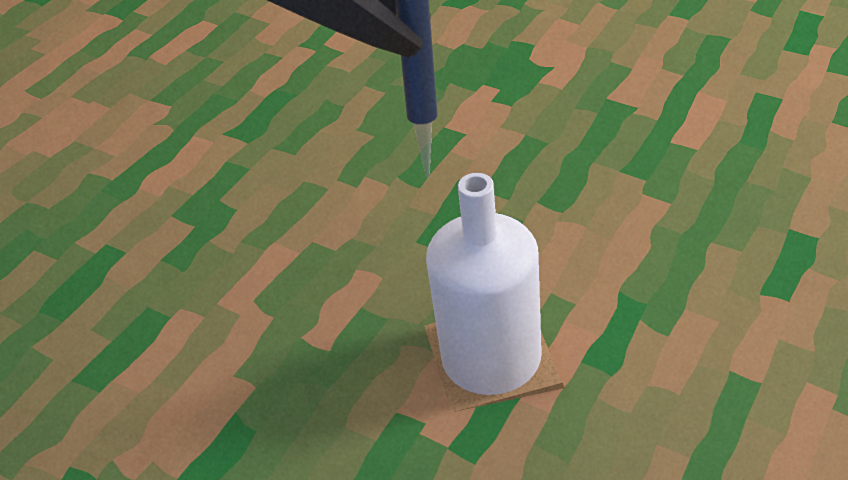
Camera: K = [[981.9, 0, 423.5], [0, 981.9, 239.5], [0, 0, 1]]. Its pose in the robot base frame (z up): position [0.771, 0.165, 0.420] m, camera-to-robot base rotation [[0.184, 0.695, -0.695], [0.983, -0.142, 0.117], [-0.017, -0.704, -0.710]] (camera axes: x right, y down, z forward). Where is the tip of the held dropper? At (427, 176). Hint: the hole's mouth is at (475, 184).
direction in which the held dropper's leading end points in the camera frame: [0.07, 0.78, 0.62]
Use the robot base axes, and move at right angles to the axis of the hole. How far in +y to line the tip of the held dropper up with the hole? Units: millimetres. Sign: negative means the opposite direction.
20.0
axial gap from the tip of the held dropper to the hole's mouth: 3.8 mm
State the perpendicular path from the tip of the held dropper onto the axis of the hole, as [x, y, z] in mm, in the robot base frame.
[7.1, 20.0, 1.8]
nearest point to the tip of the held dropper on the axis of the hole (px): (474, 178)
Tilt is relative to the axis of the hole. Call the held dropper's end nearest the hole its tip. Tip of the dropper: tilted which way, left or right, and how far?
2° to the left
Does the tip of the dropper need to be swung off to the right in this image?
Yes.
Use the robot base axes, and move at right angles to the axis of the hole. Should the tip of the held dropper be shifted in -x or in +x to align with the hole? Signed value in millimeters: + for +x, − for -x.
7.1
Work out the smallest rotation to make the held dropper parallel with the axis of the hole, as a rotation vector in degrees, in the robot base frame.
[3, 7, 1]
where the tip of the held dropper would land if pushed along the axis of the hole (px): (428, 182)
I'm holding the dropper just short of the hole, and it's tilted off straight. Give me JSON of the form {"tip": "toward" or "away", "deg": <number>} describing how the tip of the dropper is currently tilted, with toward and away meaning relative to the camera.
{"tip": "toward", "deg": 8}
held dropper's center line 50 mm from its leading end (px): (418, 77)
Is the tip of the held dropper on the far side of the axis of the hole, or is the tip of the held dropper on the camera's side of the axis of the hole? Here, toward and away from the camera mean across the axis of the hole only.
far side
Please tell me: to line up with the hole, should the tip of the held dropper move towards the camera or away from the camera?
towards
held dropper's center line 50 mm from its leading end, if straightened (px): (415, 87)
